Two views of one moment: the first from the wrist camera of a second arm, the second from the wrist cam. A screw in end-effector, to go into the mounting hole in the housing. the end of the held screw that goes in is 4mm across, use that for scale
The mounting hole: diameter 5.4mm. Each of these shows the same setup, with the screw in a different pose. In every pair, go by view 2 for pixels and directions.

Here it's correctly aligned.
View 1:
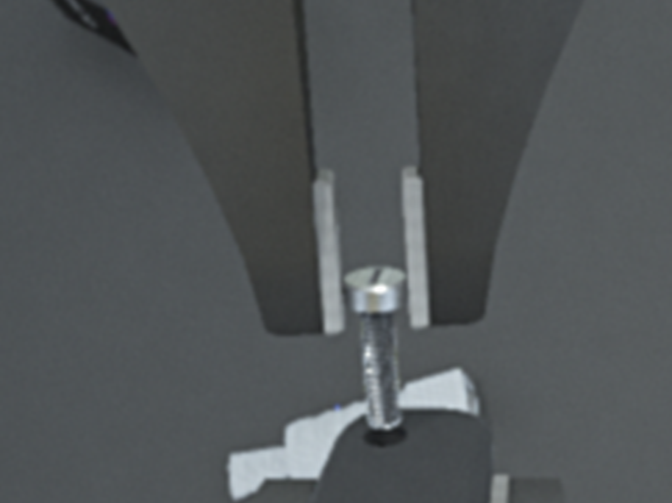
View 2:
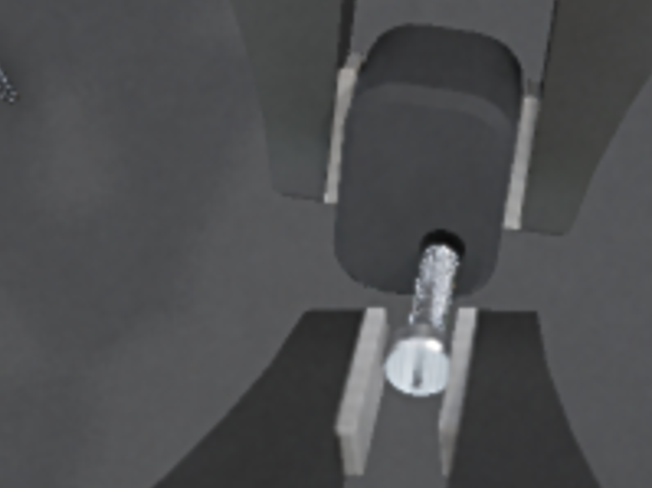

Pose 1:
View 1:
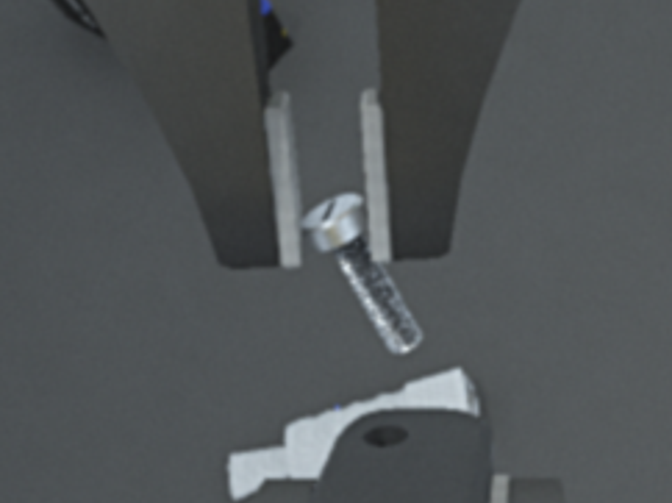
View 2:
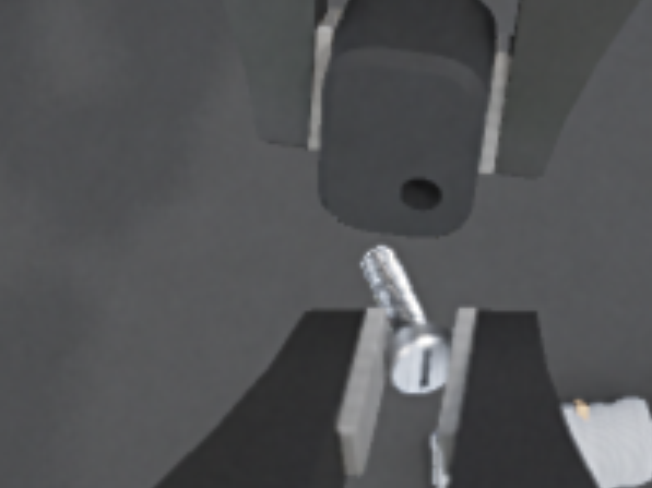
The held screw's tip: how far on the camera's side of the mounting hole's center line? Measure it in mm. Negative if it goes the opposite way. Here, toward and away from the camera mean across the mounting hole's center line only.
0.5

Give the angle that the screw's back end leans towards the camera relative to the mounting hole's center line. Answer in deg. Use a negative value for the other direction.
10

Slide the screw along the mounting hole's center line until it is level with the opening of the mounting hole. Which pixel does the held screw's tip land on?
x=393, y=186

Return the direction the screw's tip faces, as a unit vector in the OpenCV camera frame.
[-0.41, -0.50, 0.77]

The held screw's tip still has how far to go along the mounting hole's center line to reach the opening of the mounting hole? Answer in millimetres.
12.4 mm

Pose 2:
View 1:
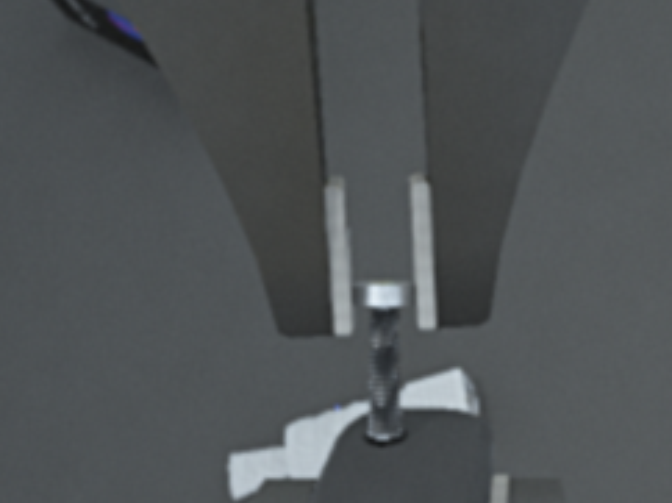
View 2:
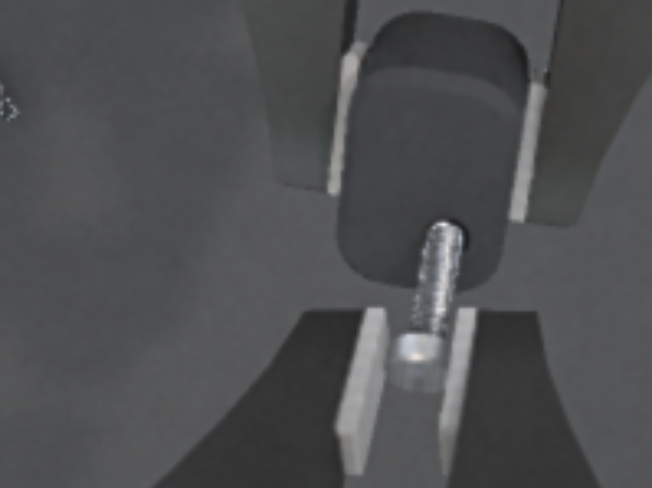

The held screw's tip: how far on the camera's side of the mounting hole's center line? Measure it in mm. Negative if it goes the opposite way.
1.2

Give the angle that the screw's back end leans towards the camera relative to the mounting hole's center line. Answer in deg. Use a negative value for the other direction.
-19

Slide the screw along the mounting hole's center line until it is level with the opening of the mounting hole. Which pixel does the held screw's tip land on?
x=446, y=229

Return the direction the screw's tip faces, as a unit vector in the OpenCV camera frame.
[0.06, -0.73, 0.68]

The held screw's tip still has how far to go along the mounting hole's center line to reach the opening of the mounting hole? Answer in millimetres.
0.7 mm

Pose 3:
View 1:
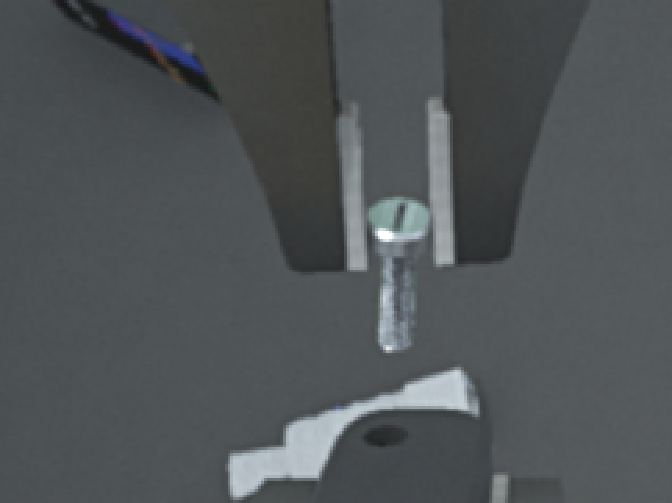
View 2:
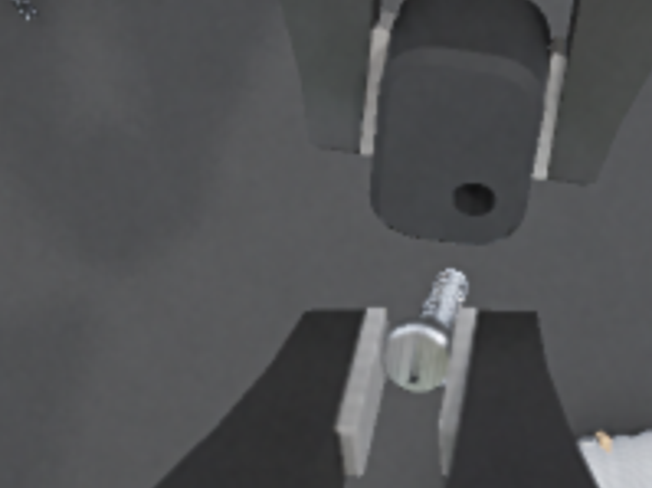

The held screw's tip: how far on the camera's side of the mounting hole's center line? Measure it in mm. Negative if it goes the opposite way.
-3.9

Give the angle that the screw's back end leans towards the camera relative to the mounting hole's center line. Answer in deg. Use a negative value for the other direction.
19

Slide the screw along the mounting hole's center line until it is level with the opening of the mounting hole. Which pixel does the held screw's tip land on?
x=461, y=221

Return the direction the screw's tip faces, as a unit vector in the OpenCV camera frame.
[0.08, -0.27, 0.96]

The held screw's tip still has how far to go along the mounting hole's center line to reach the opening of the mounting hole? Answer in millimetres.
10.9 mm

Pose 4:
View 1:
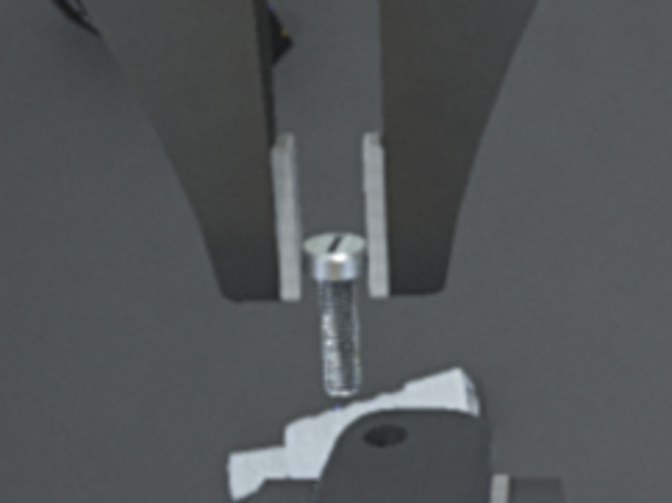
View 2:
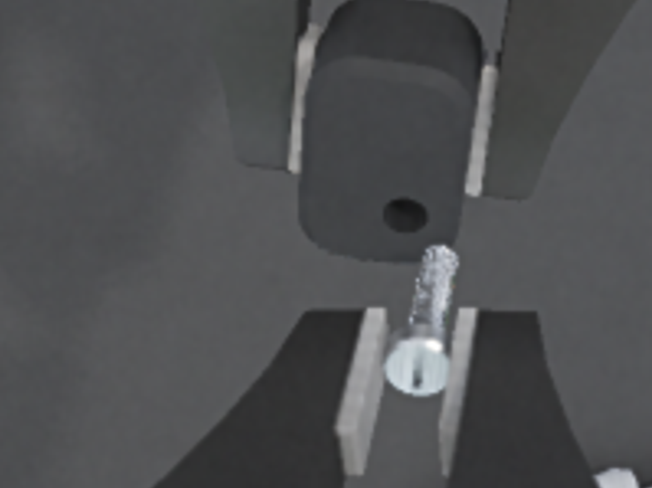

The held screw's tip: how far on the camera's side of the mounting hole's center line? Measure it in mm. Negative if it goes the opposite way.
-0.5

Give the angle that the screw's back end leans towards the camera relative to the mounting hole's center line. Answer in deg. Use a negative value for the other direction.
3

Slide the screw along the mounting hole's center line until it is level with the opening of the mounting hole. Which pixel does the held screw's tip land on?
x=444, y=225

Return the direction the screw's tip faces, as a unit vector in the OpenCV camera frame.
[0.00, -0.50, 0.87]

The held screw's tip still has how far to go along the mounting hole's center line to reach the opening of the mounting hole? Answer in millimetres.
6.1 mm
